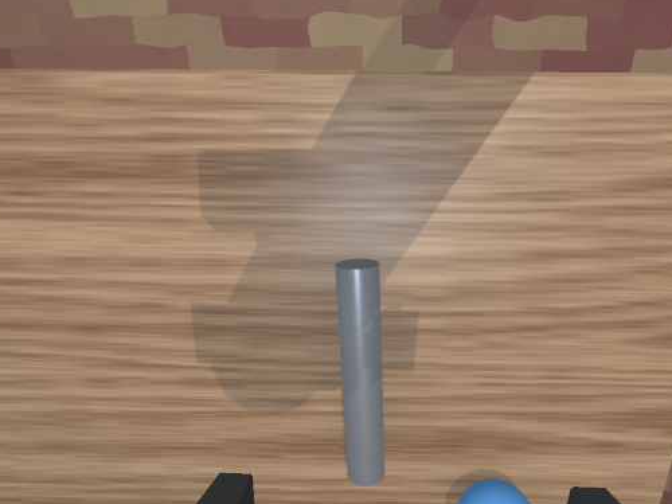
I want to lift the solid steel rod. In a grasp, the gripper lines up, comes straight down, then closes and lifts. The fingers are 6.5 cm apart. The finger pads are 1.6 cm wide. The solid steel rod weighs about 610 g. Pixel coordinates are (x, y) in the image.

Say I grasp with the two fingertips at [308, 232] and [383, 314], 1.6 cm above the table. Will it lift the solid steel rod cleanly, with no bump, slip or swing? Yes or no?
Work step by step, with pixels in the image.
Way in: a finger hits the solid steel rod at [373, 327].
Answer: No
